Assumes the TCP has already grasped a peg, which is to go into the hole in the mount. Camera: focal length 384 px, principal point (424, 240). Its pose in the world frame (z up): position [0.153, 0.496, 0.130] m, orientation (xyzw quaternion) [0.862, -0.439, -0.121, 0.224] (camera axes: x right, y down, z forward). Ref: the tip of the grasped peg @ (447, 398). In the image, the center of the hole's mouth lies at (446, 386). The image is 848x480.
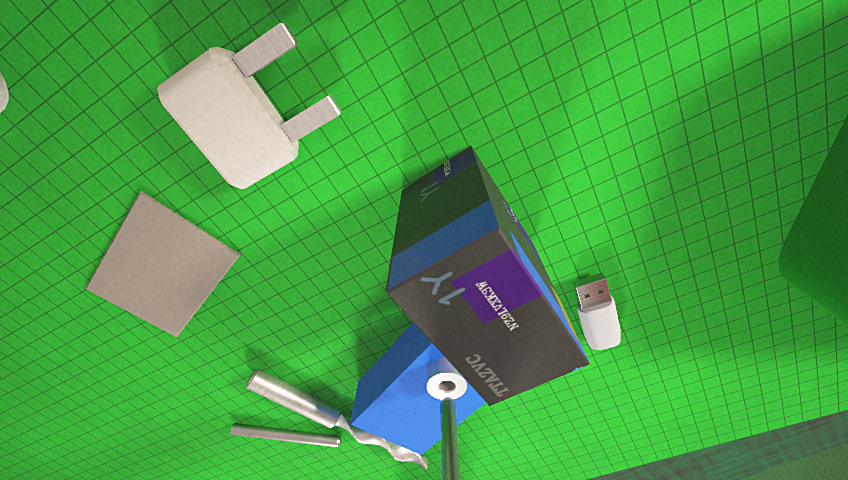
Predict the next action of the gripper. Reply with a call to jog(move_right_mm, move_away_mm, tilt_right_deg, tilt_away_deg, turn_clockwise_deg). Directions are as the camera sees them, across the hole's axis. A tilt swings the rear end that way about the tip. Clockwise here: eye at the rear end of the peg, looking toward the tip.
jog(-0.1, 0.0, 0, 0, 0)
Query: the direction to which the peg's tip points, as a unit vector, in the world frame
[0.00, 0.00, -1.00]
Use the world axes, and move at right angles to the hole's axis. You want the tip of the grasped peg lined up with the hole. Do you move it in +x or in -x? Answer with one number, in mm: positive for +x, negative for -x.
-0.1
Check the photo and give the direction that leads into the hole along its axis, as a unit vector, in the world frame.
[0.00, 0.00, -1.00]
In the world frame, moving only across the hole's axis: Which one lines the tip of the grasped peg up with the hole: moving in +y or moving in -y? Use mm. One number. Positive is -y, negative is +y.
0.0
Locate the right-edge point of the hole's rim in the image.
(454, 386)
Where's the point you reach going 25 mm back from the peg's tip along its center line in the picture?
(450, 467)
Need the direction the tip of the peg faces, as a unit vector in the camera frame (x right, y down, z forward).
[0.01, -0.49, 0.87]
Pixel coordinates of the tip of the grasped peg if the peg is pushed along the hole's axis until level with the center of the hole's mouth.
(447, 386)
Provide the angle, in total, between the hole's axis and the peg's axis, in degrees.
0°
